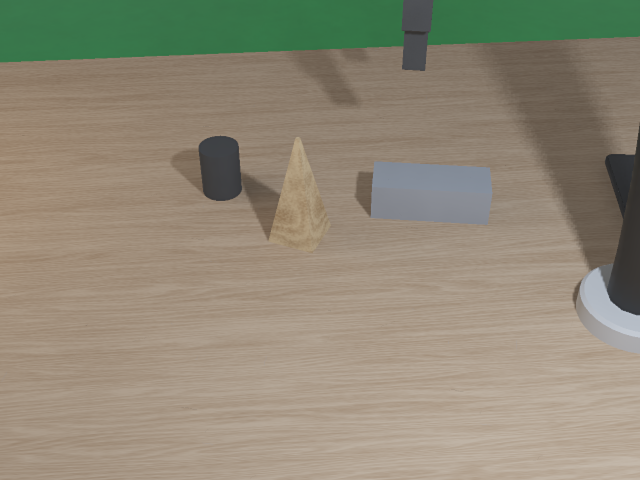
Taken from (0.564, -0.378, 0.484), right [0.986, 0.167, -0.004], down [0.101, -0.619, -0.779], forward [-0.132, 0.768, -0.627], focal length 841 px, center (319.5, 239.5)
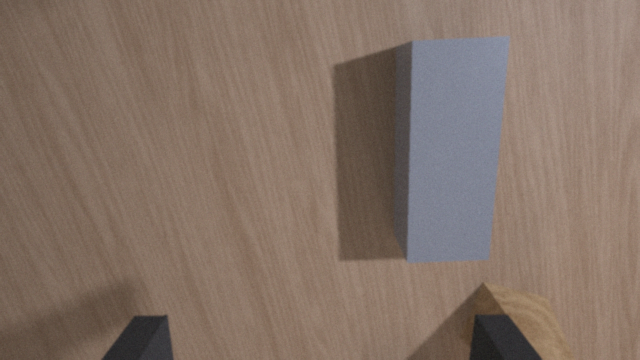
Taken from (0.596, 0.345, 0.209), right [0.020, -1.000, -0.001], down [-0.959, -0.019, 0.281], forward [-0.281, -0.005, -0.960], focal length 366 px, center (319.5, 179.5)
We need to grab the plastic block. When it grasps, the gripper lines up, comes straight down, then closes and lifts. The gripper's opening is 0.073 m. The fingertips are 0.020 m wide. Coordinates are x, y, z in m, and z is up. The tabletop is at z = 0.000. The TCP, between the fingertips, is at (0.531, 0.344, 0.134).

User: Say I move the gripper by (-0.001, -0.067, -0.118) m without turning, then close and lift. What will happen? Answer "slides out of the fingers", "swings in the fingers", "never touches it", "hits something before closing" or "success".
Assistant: success
